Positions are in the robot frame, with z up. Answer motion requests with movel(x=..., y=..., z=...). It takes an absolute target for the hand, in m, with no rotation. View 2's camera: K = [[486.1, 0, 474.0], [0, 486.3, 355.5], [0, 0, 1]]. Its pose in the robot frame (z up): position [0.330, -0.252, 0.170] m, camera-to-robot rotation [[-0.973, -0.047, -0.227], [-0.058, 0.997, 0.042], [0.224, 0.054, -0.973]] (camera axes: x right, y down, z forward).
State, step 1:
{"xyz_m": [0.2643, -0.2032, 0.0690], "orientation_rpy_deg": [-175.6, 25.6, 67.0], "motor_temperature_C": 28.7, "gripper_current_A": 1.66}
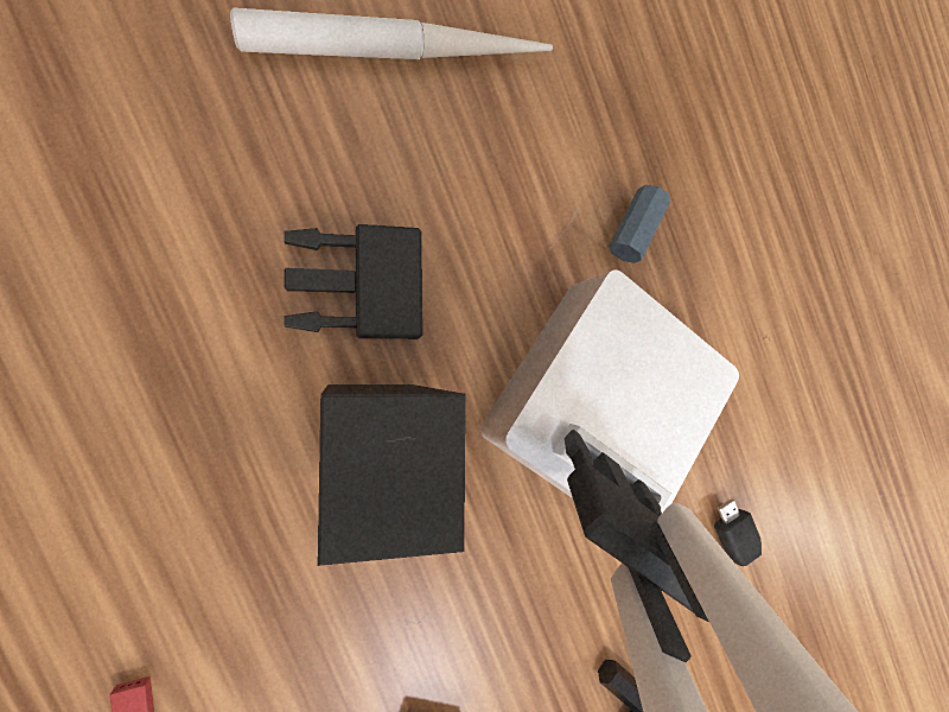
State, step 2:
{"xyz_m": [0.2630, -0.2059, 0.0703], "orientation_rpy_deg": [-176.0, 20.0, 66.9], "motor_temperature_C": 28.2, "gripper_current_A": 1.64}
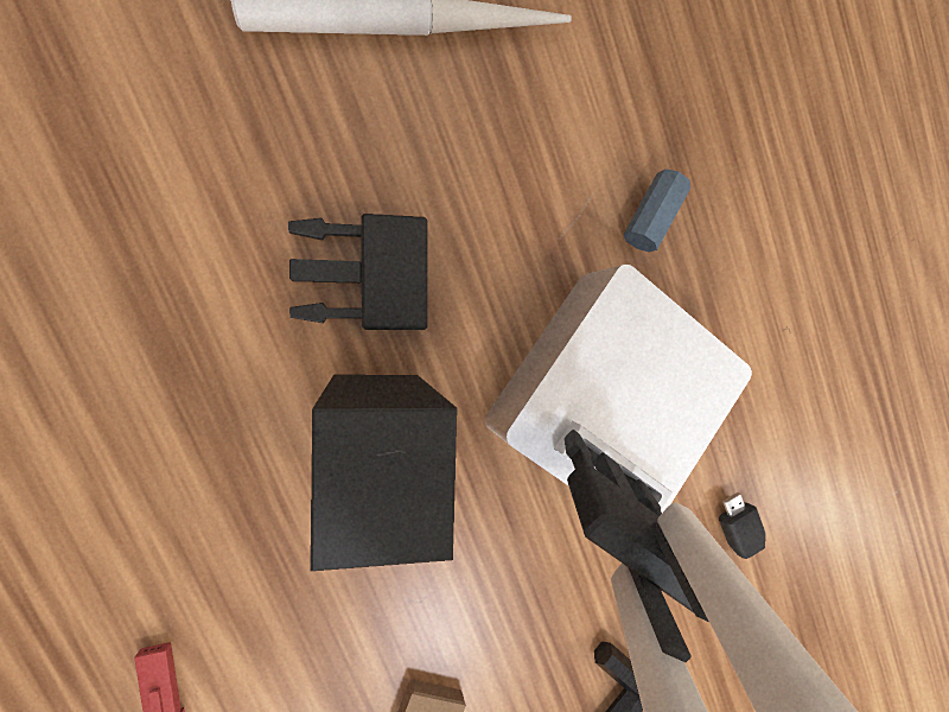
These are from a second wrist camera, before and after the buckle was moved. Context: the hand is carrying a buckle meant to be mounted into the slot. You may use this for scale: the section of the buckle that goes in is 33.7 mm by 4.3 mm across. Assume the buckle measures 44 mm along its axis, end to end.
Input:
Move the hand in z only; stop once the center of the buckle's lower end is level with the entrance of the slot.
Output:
movel(x=0.2630, y=-0.2059, z=0.0657)
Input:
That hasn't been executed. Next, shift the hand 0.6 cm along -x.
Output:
movel(x=0.2570, y=-0.2059, z=0.0703)
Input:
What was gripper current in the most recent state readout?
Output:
1.64 A
